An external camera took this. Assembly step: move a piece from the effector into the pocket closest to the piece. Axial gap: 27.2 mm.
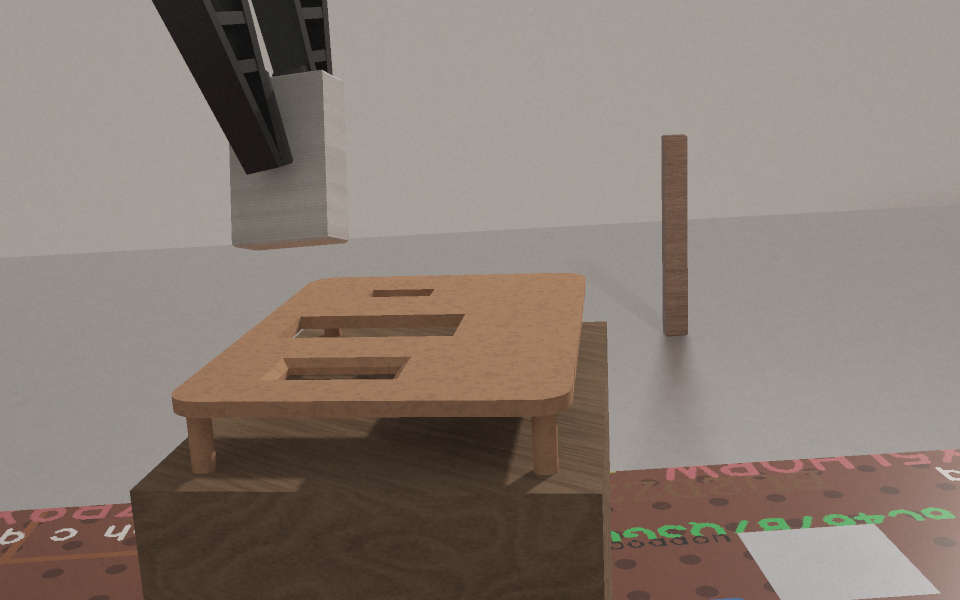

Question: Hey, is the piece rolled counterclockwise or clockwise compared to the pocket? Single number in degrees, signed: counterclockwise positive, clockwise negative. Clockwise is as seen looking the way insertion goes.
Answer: -12

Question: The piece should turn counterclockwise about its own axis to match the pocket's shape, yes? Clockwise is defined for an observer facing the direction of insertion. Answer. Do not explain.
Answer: yes
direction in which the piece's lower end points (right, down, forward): [0.04, 1.00, -0.06]
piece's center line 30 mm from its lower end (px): (286, 104)

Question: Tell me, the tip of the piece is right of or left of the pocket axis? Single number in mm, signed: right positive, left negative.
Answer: -7.6

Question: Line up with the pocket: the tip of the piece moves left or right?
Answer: right
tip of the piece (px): (290, 245)
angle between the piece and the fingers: 19°
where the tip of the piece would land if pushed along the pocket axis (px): (301, 368)

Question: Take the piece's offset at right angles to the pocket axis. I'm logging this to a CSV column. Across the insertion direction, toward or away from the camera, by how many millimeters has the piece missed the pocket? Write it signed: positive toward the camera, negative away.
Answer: -2.0
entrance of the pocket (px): (337, 368)
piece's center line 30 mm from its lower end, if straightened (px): (277, 100)

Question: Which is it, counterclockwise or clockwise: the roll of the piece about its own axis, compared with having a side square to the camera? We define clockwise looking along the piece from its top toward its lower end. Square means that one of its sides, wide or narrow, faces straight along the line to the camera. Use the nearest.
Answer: clockwise

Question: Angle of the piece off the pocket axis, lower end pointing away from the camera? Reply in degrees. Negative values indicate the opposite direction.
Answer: -16
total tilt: 17°
